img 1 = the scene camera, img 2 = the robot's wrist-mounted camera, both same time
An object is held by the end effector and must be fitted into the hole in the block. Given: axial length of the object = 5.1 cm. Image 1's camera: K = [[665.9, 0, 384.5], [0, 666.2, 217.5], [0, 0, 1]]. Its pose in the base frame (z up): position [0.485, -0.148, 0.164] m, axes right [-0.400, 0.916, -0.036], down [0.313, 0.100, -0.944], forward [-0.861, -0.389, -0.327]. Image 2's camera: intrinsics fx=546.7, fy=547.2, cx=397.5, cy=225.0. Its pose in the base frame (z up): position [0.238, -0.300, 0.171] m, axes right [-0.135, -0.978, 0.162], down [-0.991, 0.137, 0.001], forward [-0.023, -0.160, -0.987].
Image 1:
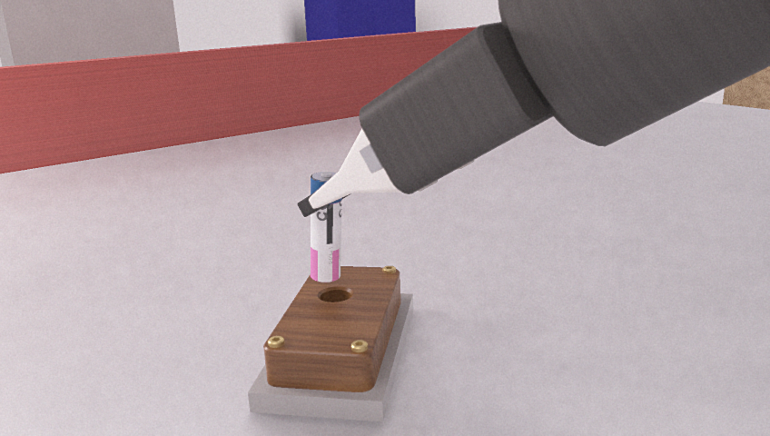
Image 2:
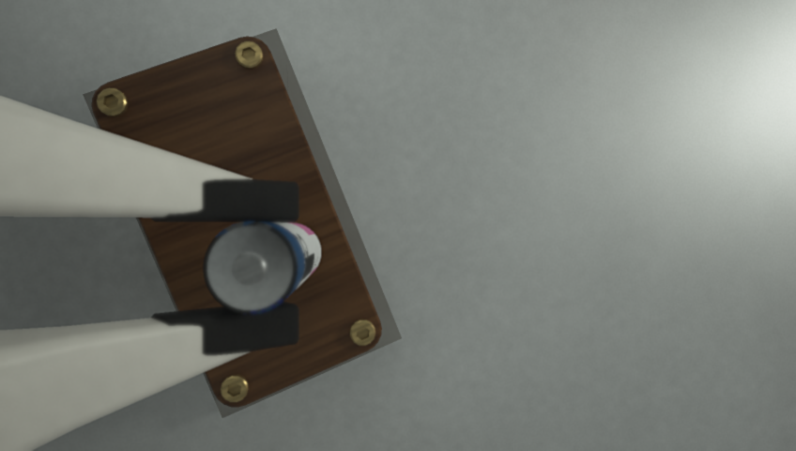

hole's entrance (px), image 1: (335, 294)
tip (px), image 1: (325, 275)
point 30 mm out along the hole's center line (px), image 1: (331, 235)
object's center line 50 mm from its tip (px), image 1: (326, 176)
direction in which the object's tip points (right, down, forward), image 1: [-0.04, 0.93, 0.37]
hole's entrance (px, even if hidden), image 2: (272, 250)
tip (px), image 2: (291, 252)
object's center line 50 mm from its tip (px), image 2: (250, 268)
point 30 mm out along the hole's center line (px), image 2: (262, 257)
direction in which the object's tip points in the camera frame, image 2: [-0.07, 0.00, 1.00]
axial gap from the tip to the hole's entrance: 0.0084 m
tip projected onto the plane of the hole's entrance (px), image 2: (292, 250)
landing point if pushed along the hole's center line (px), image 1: (326, 292)
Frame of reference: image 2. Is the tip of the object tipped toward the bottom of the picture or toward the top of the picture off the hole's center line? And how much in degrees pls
0°
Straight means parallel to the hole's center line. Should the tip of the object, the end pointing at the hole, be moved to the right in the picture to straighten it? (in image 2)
No
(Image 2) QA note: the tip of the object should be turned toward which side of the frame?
Left
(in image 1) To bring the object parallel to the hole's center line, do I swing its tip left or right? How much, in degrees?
right, 4°
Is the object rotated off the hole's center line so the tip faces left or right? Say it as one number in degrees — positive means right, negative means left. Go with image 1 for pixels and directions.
-4
